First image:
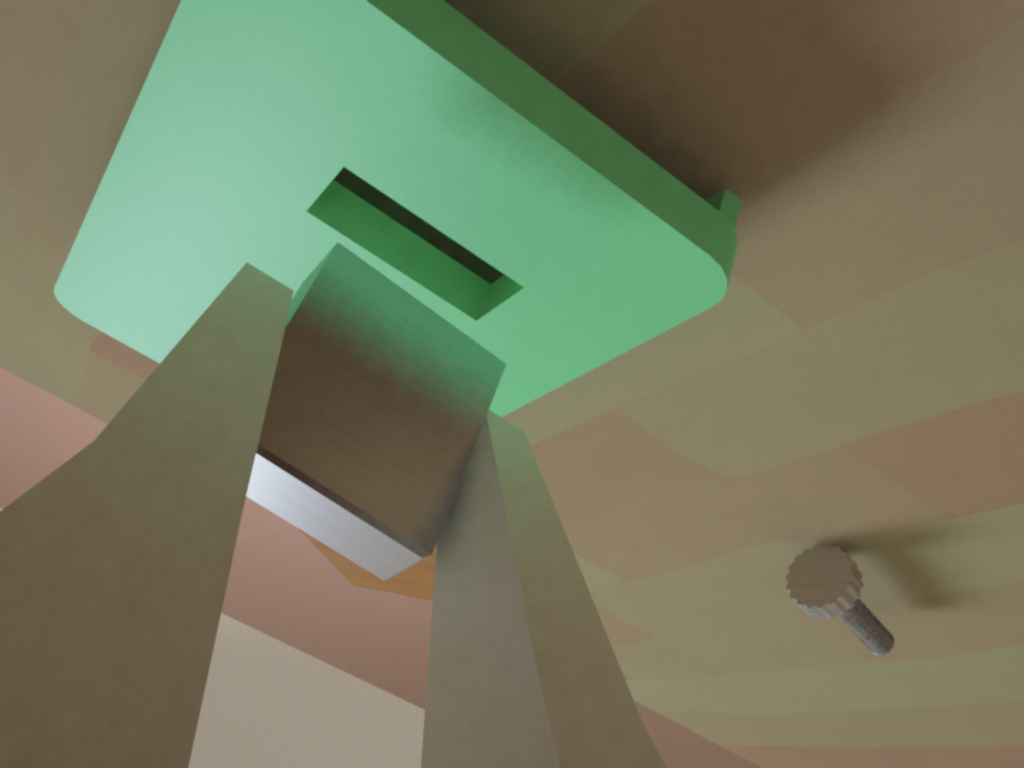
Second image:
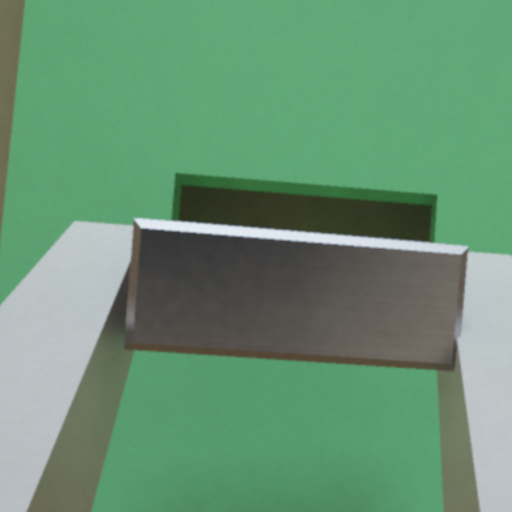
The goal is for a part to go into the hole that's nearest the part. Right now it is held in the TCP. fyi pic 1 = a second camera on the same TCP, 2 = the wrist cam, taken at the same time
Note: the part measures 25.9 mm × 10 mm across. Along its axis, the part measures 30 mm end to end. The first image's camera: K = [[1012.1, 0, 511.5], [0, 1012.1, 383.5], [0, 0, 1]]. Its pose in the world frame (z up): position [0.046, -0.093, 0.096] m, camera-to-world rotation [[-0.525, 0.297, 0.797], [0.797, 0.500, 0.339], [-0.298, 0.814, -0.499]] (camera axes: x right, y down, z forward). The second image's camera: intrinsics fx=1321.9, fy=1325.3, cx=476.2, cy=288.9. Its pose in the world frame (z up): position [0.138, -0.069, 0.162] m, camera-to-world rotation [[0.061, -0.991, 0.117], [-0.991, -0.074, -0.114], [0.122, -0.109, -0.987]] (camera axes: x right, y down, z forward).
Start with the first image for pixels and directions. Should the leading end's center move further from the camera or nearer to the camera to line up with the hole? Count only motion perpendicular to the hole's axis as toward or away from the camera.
further

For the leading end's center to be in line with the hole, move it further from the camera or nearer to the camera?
further

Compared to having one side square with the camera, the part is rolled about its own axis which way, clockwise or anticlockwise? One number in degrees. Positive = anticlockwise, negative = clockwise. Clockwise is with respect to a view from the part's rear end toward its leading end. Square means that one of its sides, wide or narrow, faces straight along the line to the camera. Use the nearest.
-14

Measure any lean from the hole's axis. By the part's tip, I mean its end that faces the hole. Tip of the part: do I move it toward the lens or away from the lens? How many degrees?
Toward the lens, 10°

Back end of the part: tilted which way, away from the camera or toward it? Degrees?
Toward the camera, 10°
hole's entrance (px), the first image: (415, 249)
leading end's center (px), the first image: (406, 320)
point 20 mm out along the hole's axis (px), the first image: (361, 365)
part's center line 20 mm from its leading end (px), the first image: (346, 439)
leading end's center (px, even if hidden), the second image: (284, 280)
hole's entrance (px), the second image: (303, 242)
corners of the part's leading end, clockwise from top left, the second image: (161, 226), (409, 247), (402, 332), (154, 315)
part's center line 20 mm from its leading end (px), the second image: (293, 290)
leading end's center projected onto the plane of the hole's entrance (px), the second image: (286, 295)
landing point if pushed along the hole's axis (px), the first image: (443, 236)

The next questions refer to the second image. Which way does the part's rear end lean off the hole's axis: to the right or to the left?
right

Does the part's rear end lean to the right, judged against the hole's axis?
yes
